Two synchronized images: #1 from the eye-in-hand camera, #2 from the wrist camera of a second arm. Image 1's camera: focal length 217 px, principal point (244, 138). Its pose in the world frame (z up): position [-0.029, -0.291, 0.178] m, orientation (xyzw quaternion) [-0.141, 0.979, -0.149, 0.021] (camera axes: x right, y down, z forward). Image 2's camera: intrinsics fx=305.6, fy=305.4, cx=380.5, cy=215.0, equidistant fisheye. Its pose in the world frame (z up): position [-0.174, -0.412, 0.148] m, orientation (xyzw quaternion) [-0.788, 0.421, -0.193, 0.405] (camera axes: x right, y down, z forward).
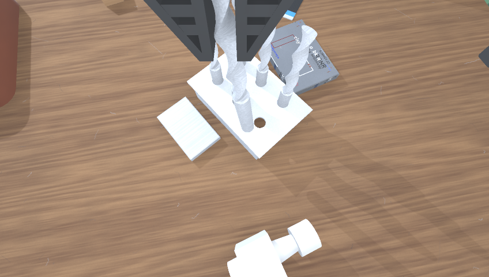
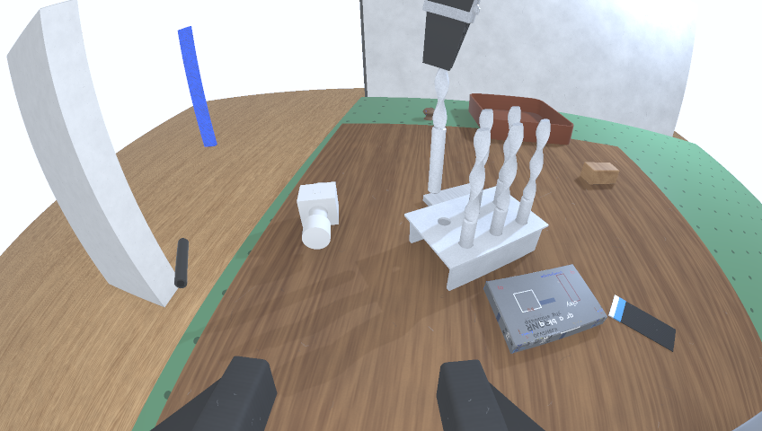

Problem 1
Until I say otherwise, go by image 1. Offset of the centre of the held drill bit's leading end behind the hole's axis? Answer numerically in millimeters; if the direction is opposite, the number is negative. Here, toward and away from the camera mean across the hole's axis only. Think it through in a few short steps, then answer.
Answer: Image 1: leading end at (247, 126), hole at (259, 122)
Image 2: leading end at (434, 191), hole at (444, 221)
Let g be the gap along the axis, d the offset away from image 1's camera, and s the offset to the right in image 1
s ≈ -8.2 mm
In image 1 it looks -4.4 mm out along the axis: 0.37 g + 0.93 d + 0.06 s = -4.4
In image 2 it looks 19.0 mm out along the axis: 0.79 g - 0.13 d - 0.59 s = 19.0
Solving: g = 16.2 mm, d = -10.6 mm
Answer: -10.6
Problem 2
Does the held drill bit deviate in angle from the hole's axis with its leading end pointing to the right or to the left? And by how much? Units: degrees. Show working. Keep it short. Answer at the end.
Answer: Leading end at (247, 126)
50 mm back along its center line: (239, 88)
If it were straight, that would be at (249, 88)
The difference has a component of 10.1 px to the left
At about 2.19 px/mm, that's 10.1 / 2.19 = 4.6 mm
Its top leans asin(4.6 / 50) = 5° that way, so its leading end points to the right
Answer: right, 5 deg
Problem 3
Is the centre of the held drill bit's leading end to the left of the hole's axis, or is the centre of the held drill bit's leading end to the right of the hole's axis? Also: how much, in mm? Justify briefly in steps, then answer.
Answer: Leading end at (247, 126), hole at (259, 122)
Gap along the axis ≈ 16.0 mm
Pushed straight in, it lands at (247, 134)
Its miss has a component of 10.9 px to the left
Scale that way ≈ 1.33 px/mm
Offset = 10.9 / 1.33 = 8.2 mm
Answer: left, 8.2 mm
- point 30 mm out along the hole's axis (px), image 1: (263, 104)
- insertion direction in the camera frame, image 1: [0.00, 0.30, 0.95]
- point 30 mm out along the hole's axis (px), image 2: (448, 182)
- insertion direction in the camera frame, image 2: [0.04, 0.80, 0.60]
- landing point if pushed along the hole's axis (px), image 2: (432, 211)
